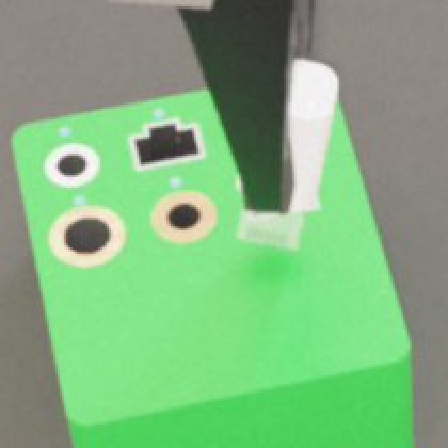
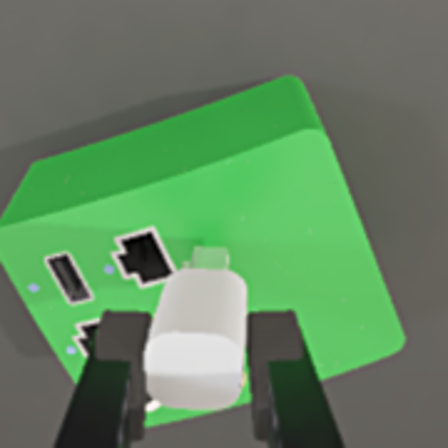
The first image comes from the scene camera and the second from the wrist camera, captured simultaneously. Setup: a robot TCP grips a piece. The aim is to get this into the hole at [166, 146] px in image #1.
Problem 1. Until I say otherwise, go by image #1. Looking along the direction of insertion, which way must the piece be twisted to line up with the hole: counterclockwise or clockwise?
counterclockwise

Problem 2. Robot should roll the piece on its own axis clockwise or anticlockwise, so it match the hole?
anticlockwise

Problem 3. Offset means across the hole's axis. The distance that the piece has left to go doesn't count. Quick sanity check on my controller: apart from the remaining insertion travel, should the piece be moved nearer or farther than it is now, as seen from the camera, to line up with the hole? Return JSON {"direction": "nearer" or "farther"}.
{"direction": "farther"}

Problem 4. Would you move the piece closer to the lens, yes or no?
No

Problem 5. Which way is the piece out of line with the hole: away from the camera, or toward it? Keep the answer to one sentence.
It is out of line toward the camera.

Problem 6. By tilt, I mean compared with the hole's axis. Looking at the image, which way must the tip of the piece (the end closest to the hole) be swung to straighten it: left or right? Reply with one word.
right

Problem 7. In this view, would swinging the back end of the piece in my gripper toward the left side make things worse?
No

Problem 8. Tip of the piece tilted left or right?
Left

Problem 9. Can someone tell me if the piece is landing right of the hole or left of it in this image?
It's landing right of it.
